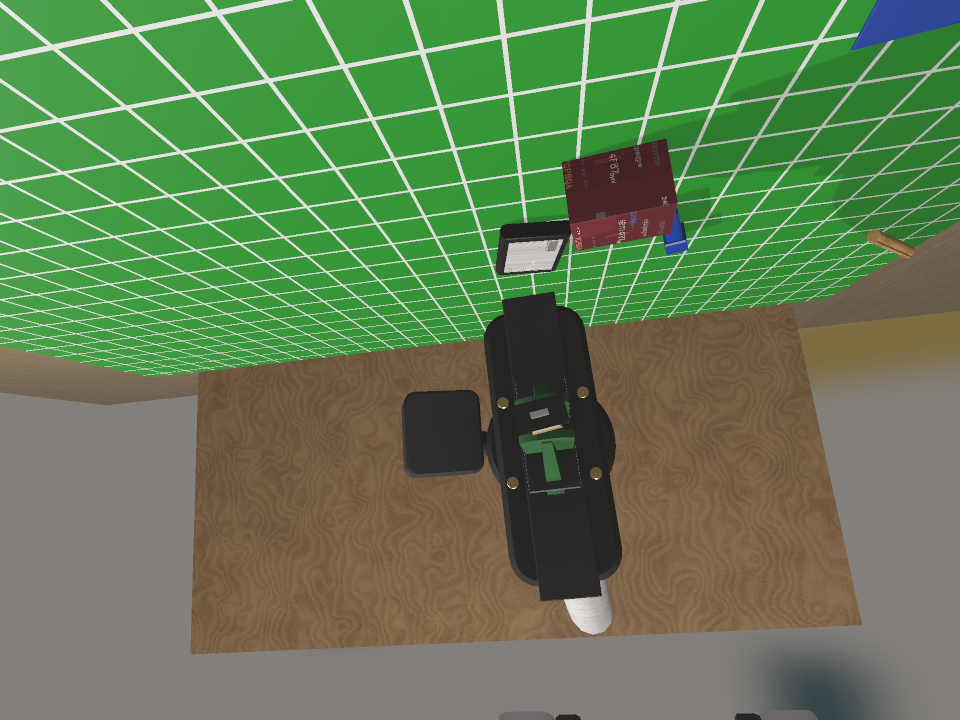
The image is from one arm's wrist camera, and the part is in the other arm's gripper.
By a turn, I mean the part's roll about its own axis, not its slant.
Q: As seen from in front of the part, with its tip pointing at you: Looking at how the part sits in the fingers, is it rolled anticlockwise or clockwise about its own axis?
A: Anticlockwise
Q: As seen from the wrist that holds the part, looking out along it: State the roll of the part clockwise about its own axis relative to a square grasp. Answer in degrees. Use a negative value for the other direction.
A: 7.4
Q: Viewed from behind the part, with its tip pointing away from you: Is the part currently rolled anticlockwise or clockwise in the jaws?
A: Clockwise
